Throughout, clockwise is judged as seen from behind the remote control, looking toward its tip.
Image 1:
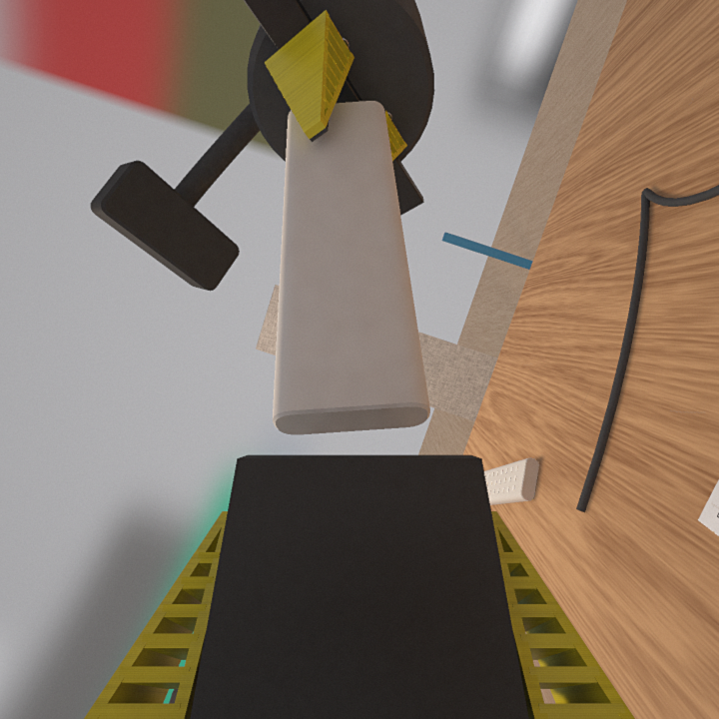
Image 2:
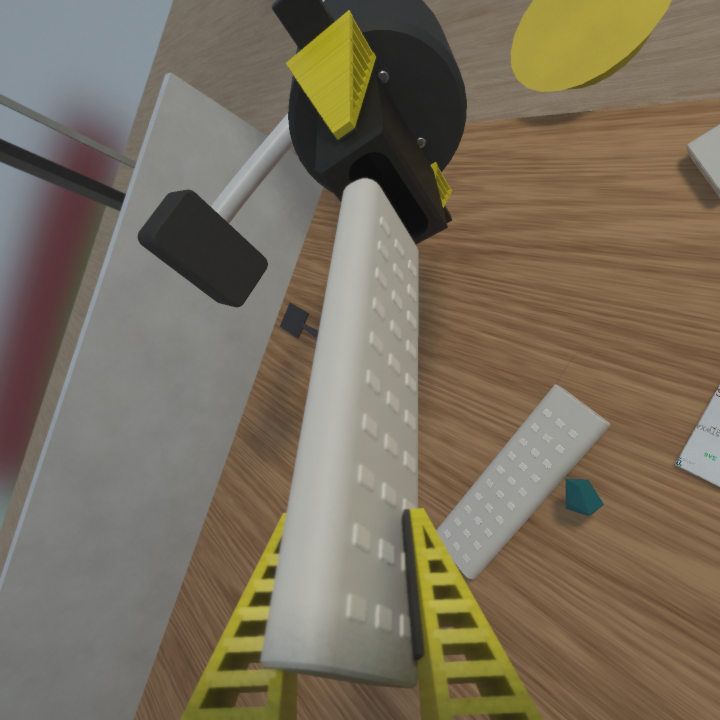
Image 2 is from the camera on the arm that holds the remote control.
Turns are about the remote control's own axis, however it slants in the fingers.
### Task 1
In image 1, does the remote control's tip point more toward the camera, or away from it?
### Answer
toward
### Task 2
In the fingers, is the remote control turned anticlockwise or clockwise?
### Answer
anticlockwise
